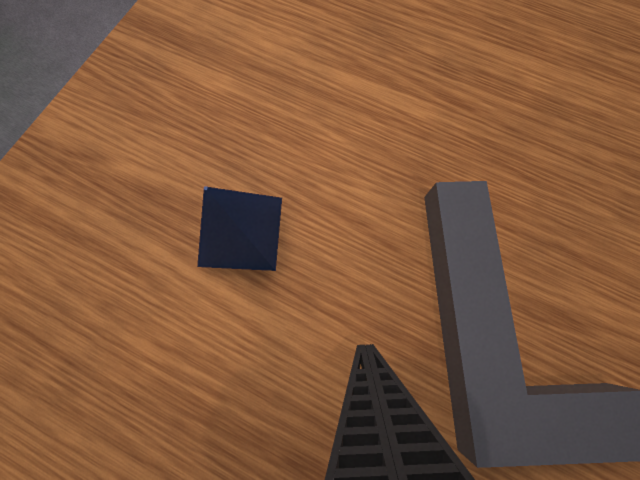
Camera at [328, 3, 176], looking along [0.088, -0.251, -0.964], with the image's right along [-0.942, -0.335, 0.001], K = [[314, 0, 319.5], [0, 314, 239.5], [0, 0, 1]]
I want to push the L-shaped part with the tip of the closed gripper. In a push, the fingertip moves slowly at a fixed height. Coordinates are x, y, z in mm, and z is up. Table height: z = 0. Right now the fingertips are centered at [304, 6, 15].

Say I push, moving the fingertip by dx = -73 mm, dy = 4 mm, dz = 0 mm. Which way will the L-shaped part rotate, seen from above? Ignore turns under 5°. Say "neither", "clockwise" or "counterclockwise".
counterclockwise

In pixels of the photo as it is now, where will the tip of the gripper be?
[513, 414]
